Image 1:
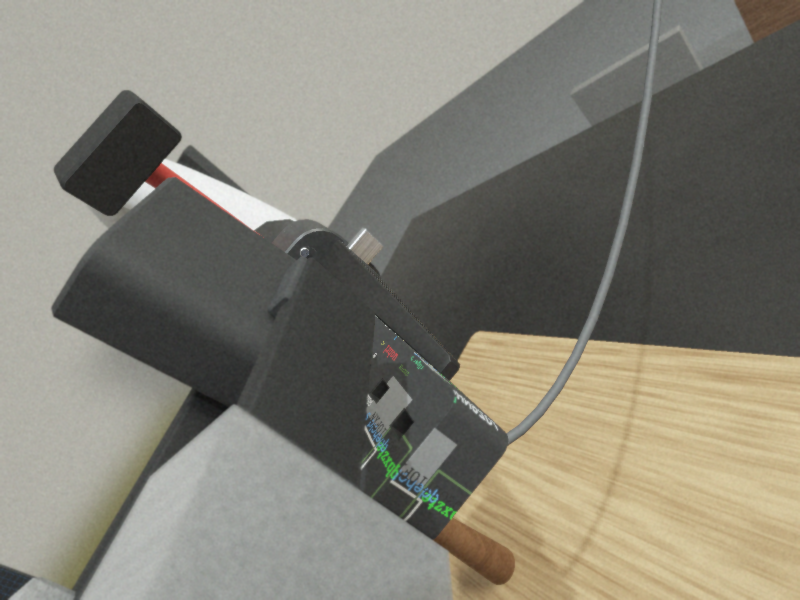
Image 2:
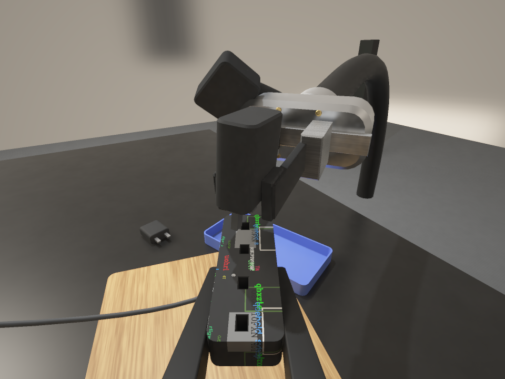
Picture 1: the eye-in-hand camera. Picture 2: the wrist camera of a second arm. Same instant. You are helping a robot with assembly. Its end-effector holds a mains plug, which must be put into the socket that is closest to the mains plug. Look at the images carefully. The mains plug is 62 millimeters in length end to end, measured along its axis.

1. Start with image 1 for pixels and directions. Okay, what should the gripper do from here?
Swing the mains plug's rear end 5° up in the image, pivoting on its leading end. Roll it 24° counterclockwise, as seen from its rear end. Then push it straight in.
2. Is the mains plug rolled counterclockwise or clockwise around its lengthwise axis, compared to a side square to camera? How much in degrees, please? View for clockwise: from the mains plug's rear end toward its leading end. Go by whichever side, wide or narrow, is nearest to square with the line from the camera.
35° clockwise
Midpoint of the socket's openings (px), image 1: (389, 405)
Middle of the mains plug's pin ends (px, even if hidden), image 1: (350, 376)
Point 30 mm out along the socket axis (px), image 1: (303, 341)
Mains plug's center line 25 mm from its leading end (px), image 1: (269, 327)
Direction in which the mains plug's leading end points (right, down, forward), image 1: [0.74, 0.54, 0.39]
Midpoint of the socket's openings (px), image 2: (245, 236)
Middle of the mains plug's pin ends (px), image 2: (244, 218)
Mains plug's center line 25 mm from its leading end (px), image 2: (247, 181)
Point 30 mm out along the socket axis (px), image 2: (244, 196)
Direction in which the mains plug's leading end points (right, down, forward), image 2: [-0.08, 0.88, 0.47]
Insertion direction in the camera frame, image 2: [0.00, 0.86, 0.51]
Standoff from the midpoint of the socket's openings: 14 mm
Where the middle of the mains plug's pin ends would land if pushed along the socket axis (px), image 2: (244, 236)
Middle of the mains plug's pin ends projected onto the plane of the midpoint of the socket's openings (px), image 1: (389, 405)
